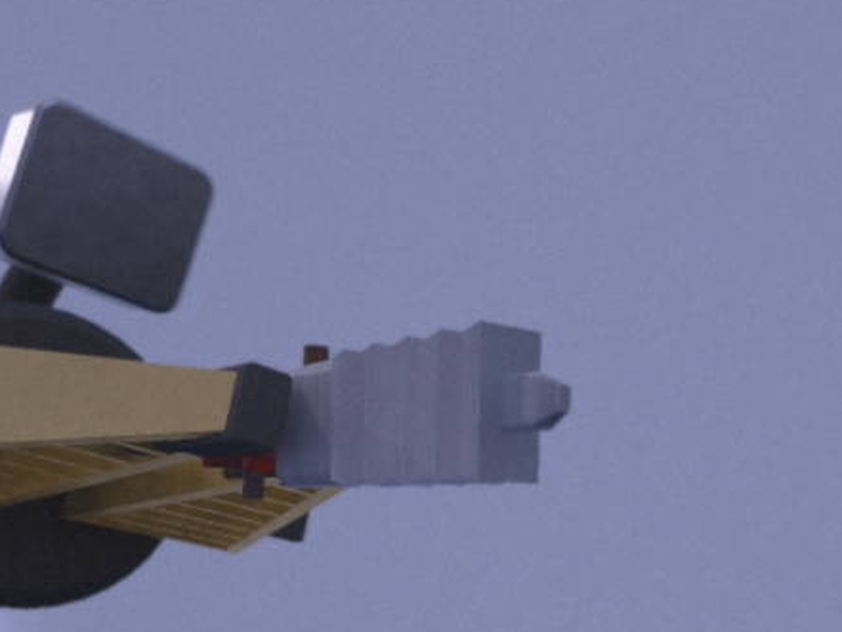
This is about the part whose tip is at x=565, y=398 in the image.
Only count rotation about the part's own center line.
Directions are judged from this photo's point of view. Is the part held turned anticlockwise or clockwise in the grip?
anticlockwise
